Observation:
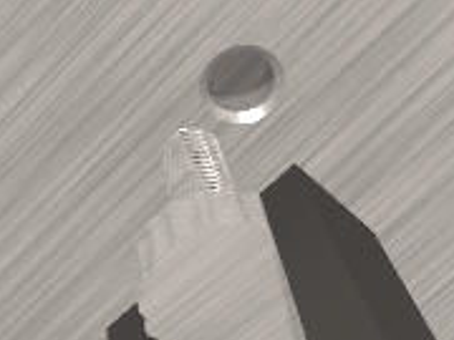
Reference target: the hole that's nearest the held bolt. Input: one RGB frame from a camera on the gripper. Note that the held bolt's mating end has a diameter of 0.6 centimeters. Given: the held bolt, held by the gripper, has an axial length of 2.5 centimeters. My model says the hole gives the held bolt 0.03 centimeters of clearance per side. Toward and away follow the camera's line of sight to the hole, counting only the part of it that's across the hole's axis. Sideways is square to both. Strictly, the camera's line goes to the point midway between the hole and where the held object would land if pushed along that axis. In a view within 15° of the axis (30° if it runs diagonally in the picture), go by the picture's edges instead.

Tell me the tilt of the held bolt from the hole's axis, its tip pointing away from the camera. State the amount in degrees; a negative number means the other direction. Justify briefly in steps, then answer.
If it were straight, the held bolt would be seen about 28° from end-on
It's seen about 28° from end-on
Its back end leans 28 - 28 = 0°
Answer: 0
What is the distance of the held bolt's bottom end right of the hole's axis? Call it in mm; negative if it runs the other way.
-6.9
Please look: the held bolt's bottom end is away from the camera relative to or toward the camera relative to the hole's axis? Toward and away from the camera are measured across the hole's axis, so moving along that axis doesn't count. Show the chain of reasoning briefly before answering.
Tip at [190, 152], hole at [242, 85]
Gap along the axis ≈ 2.9 mm
Pushed straight in, it lands at [186, 139]
Its miss has a component of 32.1 px away from the camera
Scale that way ≈ 9.12 px/mm
Offset = 32.1 / 9.12 = 3.5 mm
Answer: Away
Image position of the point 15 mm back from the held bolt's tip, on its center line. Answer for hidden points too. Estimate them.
[211, 232]
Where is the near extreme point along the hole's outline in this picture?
[231, 56]
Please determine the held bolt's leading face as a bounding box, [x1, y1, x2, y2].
[161, 126, 220, 178]
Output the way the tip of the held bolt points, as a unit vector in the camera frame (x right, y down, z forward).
[0.00, -0.46, 0.89]
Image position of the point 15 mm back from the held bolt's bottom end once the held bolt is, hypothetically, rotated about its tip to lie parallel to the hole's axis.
[214, 229]
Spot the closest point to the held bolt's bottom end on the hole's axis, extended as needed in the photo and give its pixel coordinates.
[247, 97]
